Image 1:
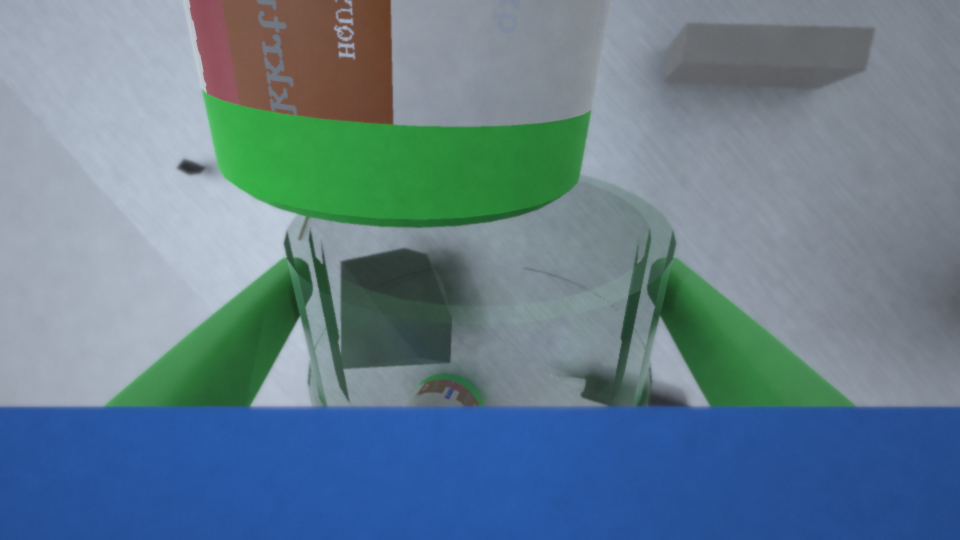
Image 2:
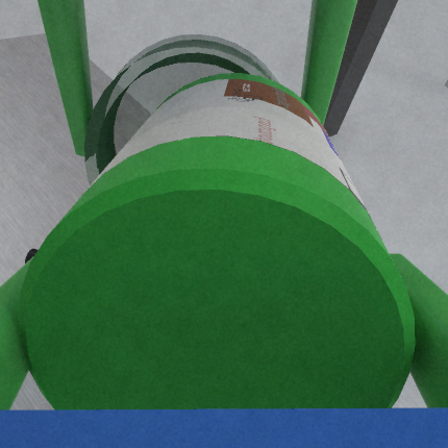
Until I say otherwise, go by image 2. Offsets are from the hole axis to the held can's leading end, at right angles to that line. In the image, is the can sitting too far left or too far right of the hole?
Right
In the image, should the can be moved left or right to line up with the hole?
Left
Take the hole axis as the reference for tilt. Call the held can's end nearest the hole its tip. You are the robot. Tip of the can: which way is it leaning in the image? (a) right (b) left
a
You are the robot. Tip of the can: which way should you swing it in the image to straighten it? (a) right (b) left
b
